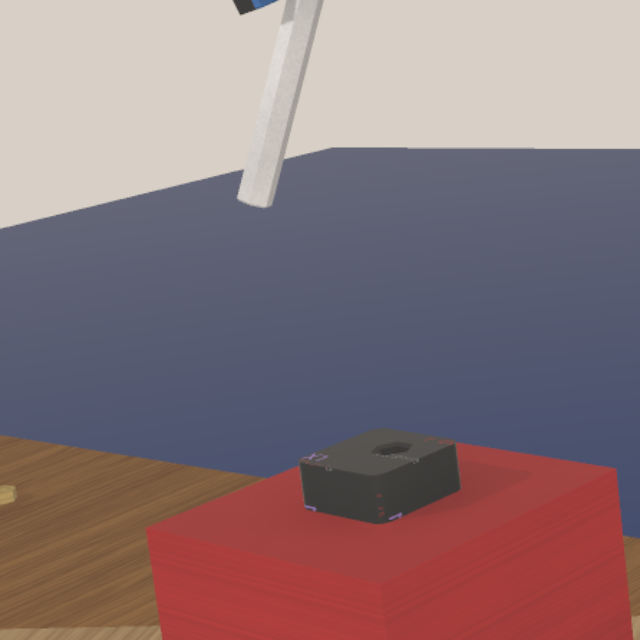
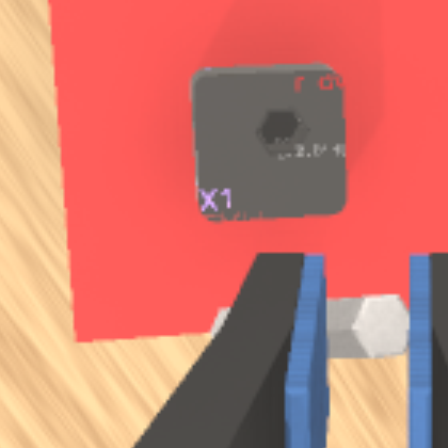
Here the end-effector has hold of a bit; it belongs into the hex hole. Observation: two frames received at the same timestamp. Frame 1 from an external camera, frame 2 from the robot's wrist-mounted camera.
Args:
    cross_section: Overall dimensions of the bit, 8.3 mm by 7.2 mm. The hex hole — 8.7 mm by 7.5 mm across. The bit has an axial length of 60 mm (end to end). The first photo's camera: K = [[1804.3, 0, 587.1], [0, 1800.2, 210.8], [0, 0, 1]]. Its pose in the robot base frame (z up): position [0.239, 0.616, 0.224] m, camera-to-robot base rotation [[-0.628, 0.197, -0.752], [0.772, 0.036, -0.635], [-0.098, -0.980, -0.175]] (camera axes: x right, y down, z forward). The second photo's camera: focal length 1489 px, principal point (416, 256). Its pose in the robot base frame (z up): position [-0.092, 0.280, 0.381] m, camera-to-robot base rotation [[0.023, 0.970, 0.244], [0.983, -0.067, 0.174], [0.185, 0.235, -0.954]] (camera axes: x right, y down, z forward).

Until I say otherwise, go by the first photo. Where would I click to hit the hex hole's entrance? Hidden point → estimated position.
(391, 448)
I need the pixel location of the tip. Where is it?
(254, 203)
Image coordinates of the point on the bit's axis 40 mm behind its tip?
(296, 36)
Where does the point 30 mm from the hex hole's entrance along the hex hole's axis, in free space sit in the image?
(377, 327)
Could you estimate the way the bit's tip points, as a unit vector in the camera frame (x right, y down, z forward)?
[-0.26, 0.96, 0.12]
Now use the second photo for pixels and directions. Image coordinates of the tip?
(234, 330)
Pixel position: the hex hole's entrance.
(282, 132)
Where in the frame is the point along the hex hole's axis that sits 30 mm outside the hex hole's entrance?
(299, 159)
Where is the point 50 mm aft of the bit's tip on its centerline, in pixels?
(354, 327)
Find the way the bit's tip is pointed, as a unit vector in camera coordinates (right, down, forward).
[-0.40, 0.05, 0.91]
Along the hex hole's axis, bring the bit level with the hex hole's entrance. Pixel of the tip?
(212, 237)
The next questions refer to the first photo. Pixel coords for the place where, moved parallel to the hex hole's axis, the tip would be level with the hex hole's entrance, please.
(289, 466)
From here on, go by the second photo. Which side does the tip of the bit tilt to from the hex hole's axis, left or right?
left
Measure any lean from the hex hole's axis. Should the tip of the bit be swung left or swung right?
It should be swung right.
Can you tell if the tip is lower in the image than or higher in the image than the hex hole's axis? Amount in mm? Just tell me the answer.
lower, 20 mm
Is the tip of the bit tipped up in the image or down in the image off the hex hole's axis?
down
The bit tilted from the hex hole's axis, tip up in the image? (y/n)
no
